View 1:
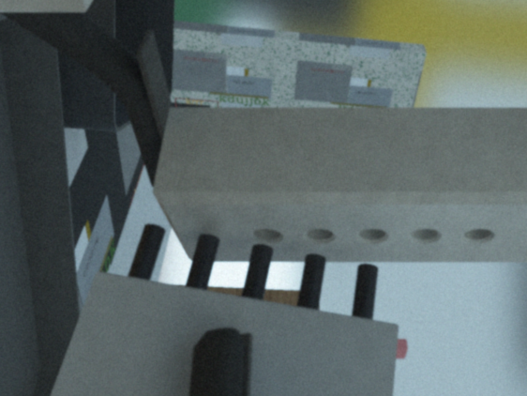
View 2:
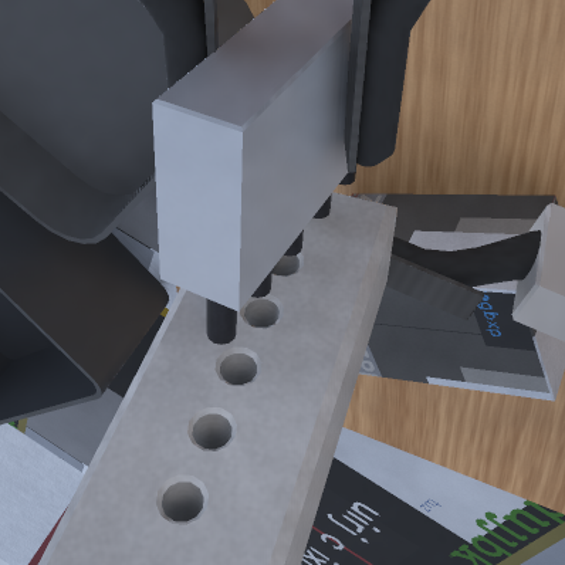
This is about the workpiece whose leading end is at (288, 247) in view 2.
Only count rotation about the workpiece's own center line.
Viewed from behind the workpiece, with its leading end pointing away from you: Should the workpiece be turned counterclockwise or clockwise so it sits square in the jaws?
counterclockwise
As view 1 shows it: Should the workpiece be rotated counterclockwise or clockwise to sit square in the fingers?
counterclockwise
